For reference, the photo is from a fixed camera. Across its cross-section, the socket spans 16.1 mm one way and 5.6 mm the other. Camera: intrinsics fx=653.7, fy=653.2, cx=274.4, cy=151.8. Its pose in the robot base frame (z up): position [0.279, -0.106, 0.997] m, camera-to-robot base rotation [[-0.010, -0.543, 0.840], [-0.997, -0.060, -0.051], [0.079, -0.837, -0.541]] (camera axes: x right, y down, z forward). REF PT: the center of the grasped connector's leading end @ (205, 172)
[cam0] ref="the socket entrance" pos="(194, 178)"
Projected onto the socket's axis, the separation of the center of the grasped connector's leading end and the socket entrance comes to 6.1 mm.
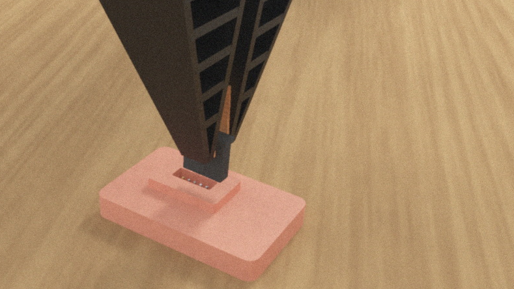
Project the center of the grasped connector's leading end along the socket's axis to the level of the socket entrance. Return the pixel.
(204, 186)
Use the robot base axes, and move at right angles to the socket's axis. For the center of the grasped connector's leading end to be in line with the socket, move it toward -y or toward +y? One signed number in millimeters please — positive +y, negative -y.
4
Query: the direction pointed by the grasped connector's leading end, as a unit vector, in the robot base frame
[-0.03, 0.04, -1.00]
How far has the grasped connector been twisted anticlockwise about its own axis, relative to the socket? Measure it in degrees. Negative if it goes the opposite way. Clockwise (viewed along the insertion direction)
0
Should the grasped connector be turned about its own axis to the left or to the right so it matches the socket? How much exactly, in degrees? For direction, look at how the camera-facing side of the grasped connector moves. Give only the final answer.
0°
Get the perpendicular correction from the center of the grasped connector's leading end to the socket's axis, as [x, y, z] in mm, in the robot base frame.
[4.6, 3.9, 0.0]
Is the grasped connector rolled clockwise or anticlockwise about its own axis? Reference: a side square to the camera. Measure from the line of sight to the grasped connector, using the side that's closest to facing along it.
Clockwise
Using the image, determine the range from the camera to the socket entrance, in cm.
23.2 cm
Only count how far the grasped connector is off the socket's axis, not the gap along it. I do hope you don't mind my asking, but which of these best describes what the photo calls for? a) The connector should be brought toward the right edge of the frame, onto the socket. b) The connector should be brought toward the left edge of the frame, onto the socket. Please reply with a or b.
b
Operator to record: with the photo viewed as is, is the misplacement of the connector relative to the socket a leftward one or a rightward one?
Rightward
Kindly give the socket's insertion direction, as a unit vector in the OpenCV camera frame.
[-0.08, 0.84, 0.54]
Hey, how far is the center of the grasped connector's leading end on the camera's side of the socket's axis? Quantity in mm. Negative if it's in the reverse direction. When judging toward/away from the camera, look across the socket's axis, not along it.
5
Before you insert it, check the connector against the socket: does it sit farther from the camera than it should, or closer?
Closer
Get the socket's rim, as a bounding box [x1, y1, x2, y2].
[171, 167, 218, 190]
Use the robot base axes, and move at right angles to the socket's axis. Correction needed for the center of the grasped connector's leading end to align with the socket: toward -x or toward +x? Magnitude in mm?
5 mm +x
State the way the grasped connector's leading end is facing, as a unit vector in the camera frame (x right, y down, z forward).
[-0.12, 0.85, 0.51]
